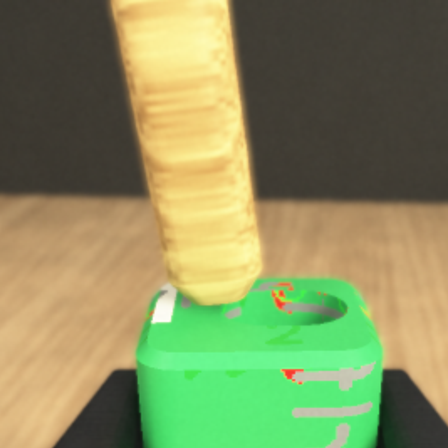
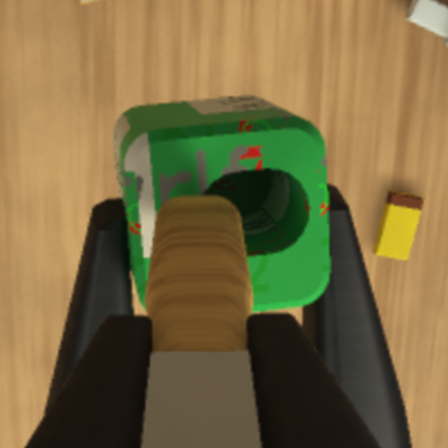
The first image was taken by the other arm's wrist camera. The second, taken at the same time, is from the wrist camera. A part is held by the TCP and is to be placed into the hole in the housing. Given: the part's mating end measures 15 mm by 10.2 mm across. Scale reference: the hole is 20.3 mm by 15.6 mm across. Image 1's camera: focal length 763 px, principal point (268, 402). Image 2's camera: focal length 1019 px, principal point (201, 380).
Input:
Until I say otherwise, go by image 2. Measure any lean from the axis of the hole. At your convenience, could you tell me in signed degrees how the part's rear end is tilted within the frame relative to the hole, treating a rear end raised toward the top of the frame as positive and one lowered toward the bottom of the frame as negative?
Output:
-3°
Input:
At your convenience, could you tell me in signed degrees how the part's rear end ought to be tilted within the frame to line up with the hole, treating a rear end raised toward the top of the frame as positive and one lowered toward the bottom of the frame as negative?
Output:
+3°
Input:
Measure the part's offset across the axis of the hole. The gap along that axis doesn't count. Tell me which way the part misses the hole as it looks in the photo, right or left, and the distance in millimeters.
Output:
Left, 10 millimeters
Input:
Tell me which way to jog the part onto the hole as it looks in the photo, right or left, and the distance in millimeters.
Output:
Right, 10 millimeters
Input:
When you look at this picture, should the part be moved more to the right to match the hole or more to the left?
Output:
right
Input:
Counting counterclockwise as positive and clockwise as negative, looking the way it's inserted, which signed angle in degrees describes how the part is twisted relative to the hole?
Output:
-4°
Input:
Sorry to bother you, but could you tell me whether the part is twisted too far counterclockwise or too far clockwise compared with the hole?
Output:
Clockwise
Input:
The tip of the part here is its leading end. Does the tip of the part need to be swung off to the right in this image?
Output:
No.
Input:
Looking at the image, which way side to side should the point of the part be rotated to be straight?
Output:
Left
